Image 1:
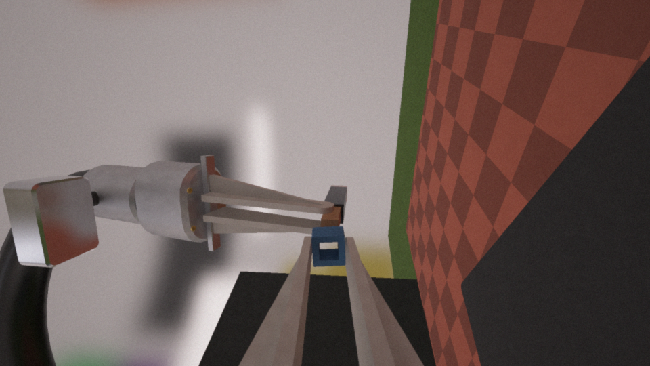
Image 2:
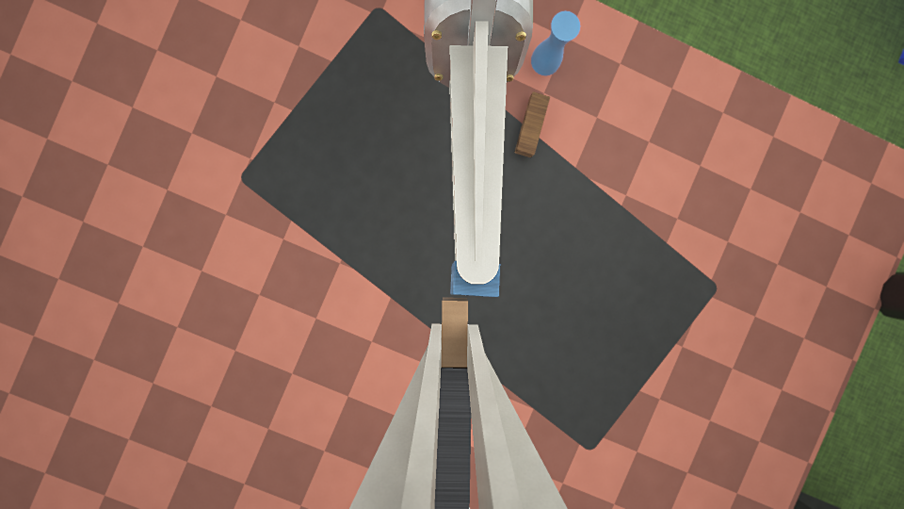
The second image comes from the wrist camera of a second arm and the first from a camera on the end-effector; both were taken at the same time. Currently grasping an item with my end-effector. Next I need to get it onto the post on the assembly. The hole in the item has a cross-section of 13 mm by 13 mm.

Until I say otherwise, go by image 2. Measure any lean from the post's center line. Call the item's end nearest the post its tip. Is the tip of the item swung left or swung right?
It's swung left.

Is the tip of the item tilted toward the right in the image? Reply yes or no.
no

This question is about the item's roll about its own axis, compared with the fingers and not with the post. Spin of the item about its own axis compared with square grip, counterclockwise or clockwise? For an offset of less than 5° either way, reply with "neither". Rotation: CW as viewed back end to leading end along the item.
neither

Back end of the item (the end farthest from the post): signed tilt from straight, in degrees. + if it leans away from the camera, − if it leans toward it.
7°

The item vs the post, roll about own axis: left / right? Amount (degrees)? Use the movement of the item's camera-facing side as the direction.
3° right

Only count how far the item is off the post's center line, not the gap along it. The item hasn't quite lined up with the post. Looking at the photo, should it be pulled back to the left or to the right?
It should be pulled back to the left.

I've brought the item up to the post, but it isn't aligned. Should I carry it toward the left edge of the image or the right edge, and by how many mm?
The left edge, 9.1 mm

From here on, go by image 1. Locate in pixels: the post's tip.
(329, 227)

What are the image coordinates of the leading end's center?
(328, 240)

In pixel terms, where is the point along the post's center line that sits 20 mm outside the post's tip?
(326, 239)

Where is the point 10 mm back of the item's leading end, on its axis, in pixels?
(328, 247)

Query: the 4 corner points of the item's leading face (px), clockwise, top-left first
(312, 227), (343, 225), (344, 253), (314, 254)

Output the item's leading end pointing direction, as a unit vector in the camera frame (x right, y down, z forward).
[0.00, -0.25, 0.97]

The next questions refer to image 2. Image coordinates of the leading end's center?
(473, 295)

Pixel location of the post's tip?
(454, 299)

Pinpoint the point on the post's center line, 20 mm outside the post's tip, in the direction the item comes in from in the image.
(455, 259)

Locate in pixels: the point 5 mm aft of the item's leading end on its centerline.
(473, 285)

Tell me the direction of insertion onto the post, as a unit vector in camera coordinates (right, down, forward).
[-0.02, 1.00, 0.02]

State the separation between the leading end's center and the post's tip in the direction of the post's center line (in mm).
2.0

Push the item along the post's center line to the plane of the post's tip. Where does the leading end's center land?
(473, 299)

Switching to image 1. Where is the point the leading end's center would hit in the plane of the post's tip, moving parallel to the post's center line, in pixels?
(328, 239)

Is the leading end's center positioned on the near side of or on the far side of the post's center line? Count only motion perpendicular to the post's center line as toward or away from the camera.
far side
